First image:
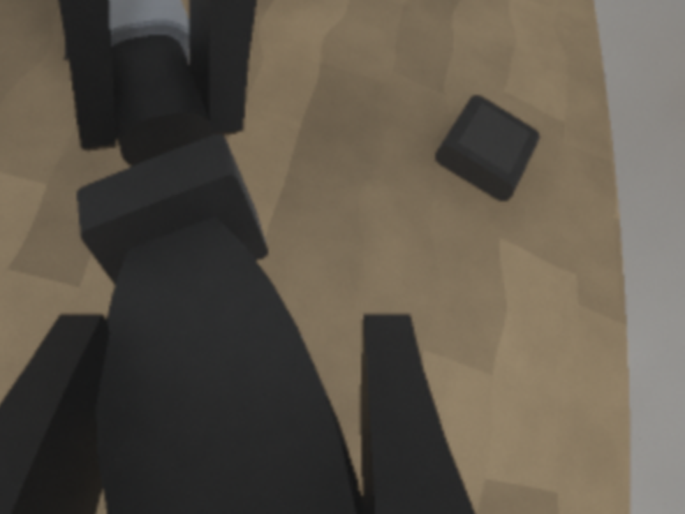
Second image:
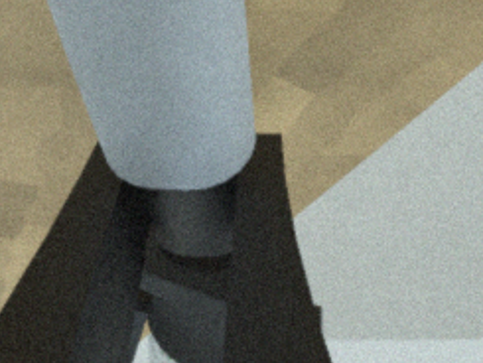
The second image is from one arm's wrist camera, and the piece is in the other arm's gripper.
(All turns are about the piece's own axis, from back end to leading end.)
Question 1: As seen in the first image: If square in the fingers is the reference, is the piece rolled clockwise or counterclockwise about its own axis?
counterclockwise
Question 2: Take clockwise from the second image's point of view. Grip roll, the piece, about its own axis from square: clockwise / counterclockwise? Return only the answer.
clockwise
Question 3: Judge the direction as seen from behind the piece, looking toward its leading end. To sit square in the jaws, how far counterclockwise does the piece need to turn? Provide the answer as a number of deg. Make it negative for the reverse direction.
-12
